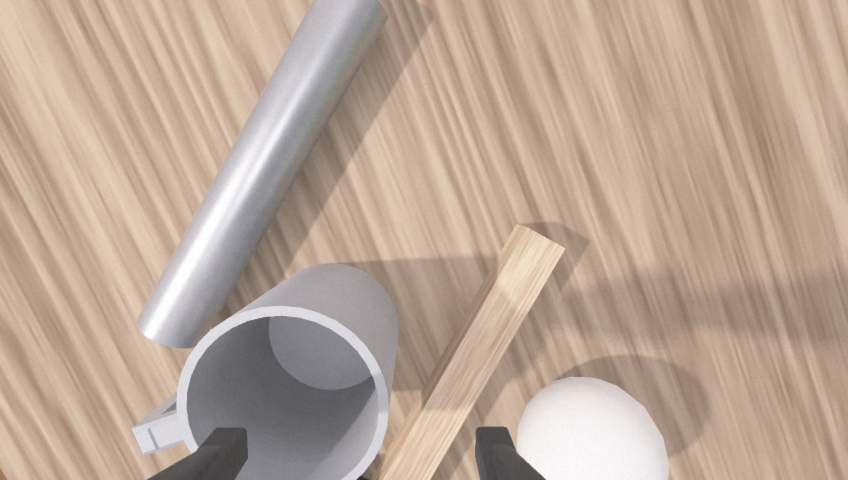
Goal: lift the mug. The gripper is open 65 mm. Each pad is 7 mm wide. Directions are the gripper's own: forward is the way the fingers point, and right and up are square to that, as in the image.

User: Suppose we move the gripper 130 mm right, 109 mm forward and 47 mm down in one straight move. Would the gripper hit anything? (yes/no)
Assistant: yes

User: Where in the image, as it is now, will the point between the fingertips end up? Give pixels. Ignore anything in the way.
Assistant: [616, 403]

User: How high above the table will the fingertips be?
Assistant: 3 mm
